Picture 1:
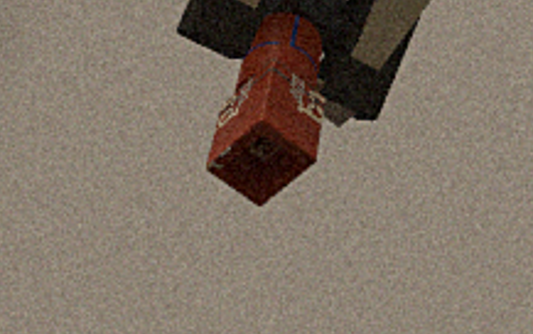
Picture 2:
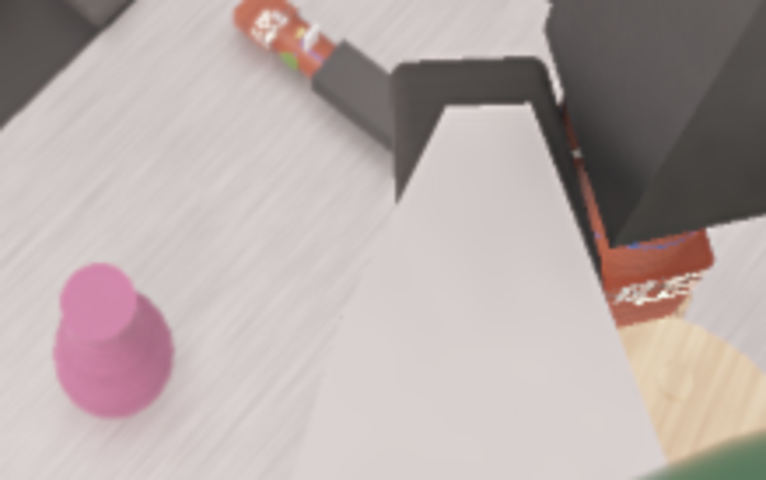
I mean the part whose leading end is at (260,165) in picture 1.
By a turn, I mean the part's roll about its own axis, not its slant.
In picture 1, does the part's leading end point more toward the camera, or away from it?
toward

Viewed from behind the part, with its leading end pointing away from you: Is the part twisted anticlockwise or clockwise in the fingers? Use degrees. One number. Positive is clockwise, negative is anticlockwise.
-11
